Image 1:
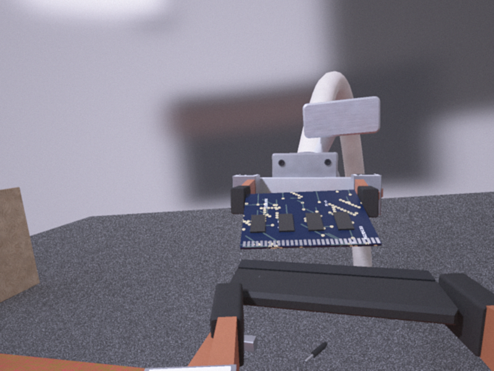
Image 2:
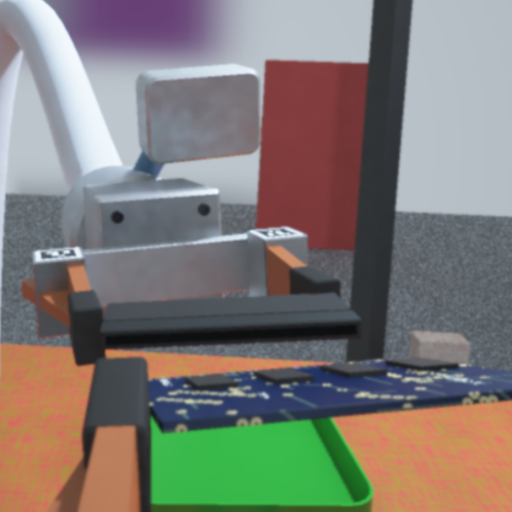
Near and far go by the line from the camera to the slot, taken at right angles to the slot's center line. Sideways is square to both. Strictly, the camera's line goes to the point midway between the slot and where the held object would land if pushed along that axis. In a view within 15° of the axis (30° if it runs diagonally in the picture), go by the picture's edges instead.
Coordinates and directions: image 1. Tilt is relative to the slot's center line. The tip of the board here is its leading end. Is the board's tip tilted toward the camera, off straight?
No.
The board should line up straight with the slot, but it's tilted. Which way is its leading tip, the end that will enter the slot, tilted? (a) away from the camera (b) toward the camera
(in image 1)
a
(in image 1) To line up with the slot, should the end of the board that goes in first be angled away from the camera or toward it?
toward
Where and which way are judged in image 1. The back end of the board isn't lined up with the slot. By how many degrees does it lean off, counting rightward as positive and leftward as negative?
-7°
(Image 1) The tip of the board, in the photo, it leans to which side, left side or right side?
right
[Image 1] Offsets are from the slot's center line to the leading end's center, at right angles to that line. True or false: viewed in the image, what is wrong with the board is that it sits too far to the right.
False
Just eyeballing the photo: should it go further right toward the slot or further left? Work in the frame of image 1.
It should go further right.
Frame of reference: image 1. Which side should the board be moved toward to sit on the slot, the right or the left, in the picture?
right
